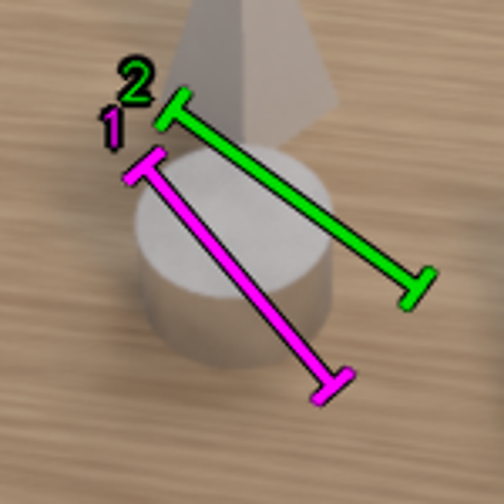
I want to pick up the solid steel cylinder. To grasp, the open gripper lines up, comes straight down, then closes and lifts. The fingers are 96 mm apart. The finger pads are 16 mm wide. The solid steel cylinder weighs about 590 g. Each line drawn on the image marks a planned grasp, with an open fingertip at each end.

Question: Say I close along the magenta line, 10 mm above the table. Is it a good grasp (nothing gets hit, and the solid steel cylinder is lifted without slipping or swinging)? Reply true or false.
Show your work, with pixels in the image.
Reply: Open fingertips: (144, 165) and (333, 386)
Way in: clear.
The fingers overlap it by 23 mm from their tips.
Width at the pads: 53 mm
Once gripped, the pads press on it head-on.
Weight: about 590 g
Center of mass: (236, 257), 0 mm horizontally from the middle of where it's gripped
The pads can hold that.
Answer: true
